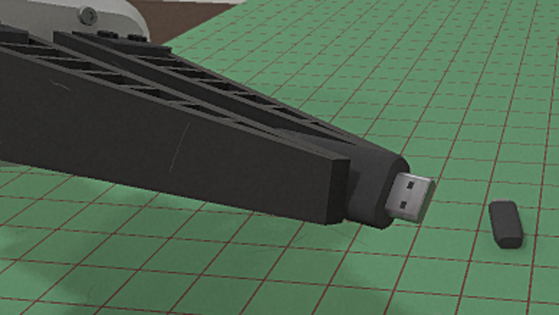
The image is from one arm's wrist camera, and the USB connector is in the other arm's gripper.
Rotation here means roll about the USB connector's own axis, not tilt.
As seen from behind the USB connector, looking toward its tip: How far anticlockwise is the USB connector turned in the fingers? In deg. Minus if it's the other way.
26

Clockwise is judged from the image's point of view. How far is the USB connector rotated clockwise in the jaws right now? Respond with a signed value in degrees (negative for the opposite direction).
26

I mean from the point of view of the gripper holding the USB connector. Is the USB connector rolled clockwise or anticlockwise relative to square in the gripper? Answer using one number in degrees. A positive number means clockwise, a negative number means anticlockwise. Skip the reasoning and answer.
-26

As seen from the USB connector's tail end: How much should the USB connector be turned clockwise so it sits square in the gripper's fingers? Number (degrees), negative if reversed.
26

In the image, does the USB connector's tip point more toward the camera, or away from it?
toward
